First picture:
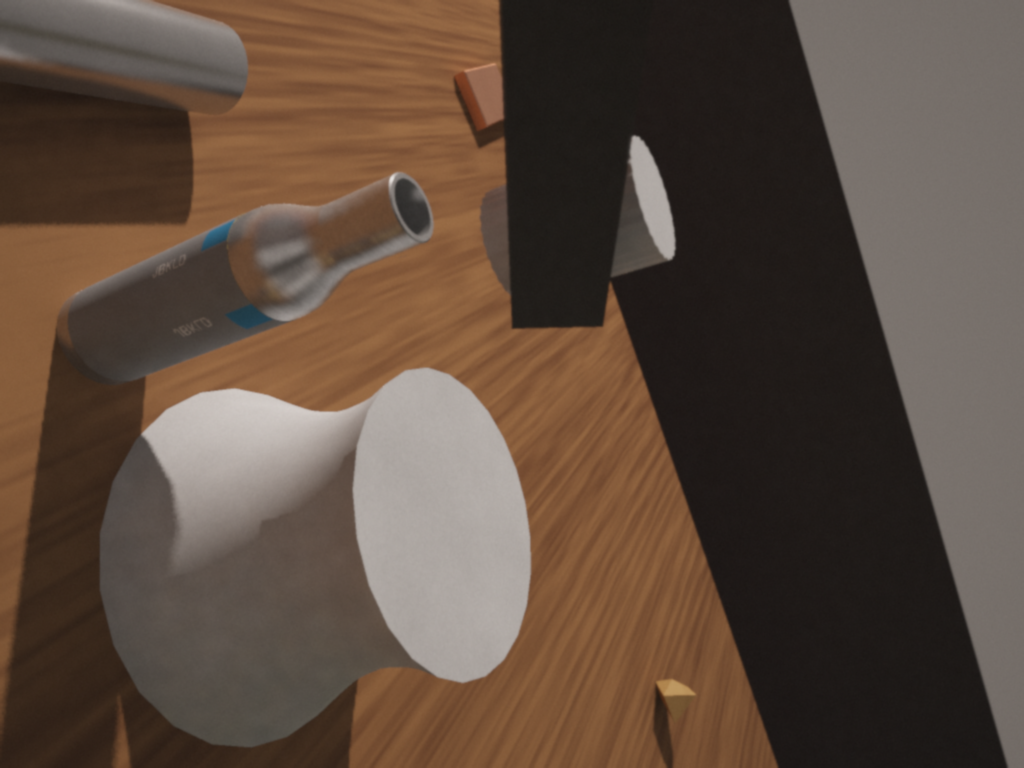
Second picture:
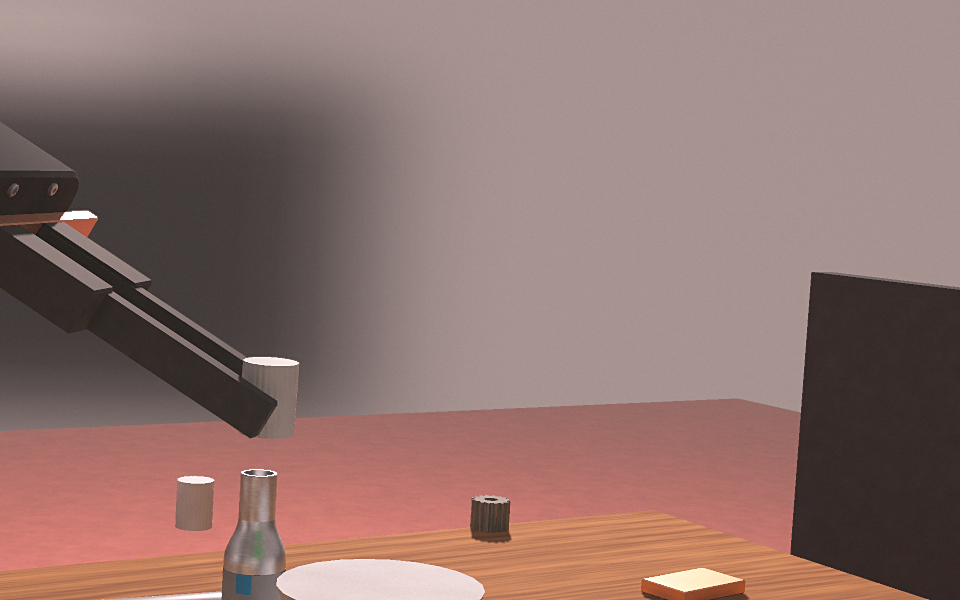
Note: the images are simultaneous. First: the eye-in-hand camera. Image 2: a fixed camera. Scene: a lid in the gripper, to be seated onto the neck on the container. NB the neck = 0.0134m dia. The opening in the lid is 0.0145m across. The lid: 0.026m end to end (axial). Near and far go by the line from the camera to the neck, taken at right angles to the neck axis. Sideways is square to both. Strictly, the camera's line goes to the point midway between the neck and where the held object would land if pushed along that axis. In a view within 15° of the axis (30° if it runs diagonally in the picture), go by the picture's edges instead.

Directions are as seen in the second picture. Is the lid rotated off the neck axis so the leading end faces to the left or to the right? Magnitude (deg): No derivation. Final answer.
Left, 1°
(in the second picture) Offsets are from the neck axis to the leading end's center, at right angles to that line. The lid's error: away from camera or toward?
Toward the camera.
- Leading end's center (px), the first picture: (509, 246)
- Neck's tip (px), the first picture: (412, 207)
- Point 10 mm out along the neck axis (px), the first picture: (458, 188)
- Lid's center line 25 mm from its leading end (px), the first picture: (648, 200)
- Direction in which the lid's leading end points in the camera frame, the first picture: [-0.88, 0.22, 0.43]
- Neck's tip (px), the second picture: (259, 472)
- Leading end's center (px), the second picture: (266, 433)
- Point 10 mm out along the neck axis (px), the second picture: (260, 445)
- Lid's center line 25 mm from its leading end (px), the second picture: (271, 363)
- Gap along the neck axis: 17 mm
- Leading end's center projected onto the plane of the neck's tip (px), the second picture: (264, 480)
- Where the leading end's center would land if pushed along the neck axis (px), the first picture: (427, 276)
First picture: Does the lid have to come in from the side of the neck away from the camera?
No
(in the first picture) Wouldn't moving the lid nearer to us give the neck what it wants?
No
